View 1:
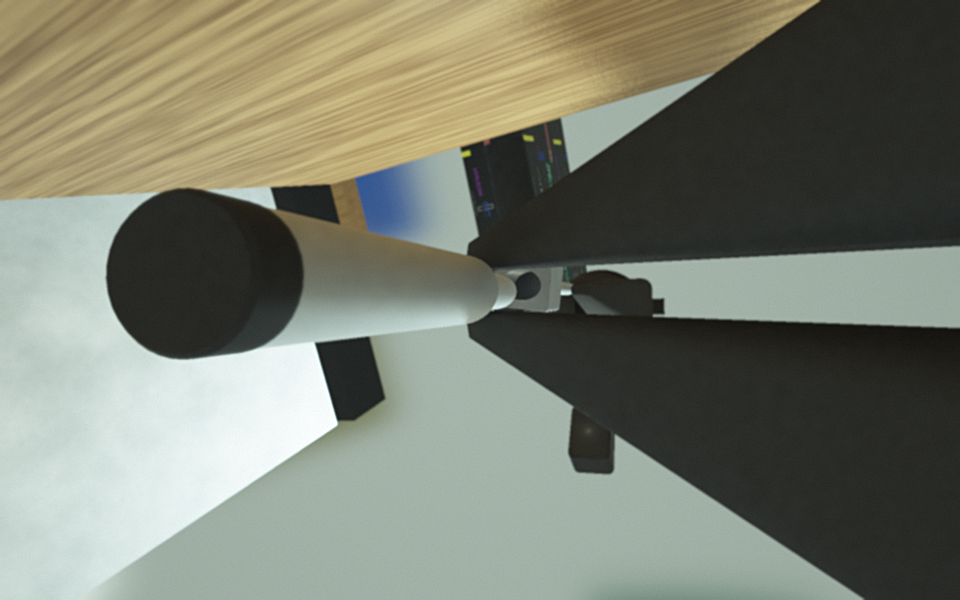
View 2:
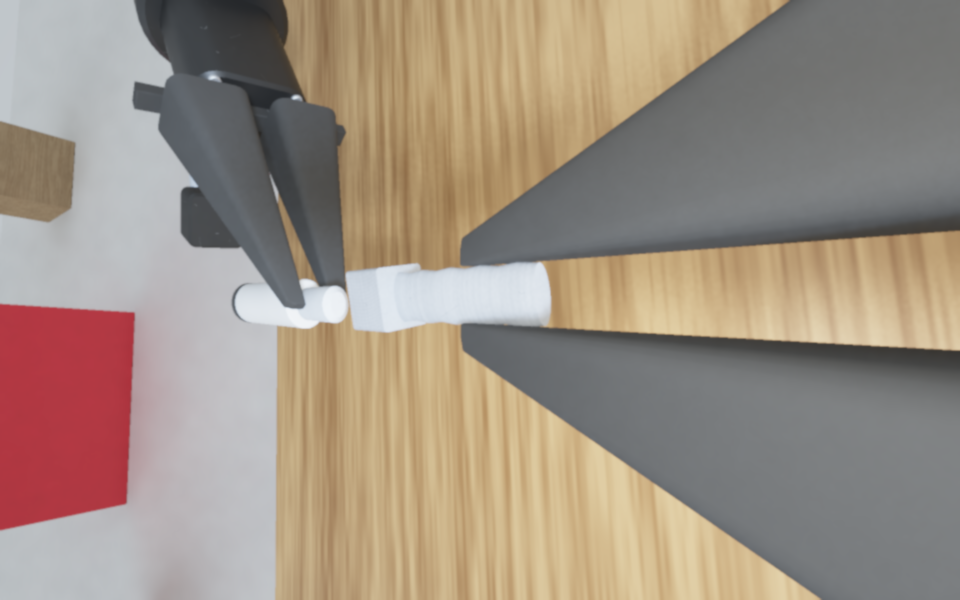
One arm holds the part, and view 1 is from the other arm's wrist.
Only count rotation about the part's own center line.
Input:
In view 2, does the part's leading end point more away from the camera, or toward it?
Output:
away

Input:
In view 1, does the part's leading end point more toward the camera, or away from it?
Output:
toward

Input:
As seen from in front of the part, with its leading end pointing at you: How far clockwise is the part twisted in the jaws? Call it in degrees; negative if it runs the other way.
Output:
7.8

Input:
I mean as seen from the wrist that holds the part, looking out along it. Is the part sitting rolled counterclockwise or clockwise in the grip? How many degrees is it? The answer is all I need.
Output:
7.8° counterclockwise

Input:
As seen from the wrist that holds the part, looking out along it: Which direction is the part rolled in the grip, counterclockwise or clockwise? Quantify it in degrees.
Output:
7.8° counterclockwise
